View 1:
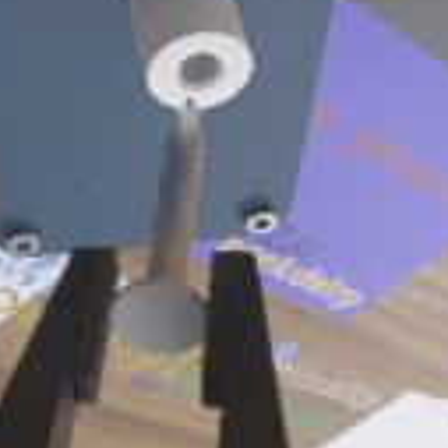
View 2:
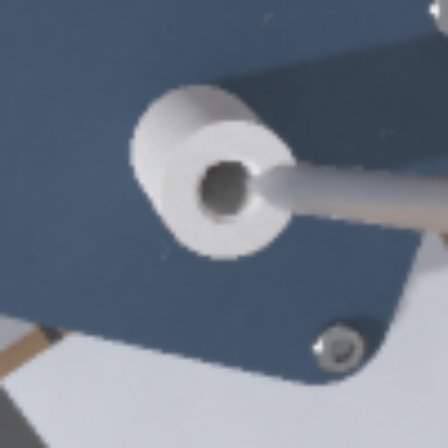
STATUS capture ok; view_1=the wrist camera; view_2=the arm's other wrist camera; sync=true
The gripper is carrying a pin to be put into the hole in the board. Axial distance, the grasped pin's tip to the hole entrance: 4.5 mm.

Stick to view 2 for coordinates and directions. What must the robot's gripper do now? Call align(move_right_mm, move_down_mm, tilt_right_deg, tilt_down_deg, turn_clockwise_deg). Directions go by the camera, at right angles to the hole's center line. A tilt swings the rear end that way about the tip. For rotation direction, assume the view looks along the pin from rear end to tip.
align(-0.5, 2.0, -17, 12, 0)
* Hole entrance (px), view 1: (200, 72)
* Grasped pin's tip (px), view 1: (190, 98)
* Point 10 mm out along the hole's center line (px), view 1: (216, 128)
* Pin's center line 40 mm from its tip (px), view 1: (161, 311)
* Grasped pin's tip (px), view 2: (247, 182)
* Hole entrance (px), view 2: (229, 190)
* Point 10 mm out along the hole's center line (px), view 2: (255, 221)
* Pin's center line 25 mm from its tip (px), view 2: (408, 200)
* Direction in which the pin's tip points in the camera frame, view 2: [-0.38, -0.03, 0.92]
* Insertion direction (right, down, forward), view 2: [-0.10, -0.25, 0.96]
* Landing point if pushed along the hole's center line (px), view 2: (235, 169)
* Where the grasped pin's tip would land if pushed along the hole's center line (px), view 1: (183, 73)
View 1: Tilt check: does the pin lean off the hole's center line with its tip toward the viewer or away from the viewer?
Away
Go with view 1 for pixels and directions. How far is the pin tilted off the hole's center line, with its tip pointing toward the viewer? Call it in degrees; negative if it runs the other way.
-17
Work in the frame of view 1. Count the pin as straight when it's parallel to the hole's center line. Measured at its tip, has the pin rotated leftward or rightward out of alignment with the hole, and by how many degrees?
Rightward, 12°
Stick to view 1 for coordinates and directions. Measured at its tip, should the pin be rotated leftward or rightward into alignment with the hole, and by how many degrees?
Leftward, 12°
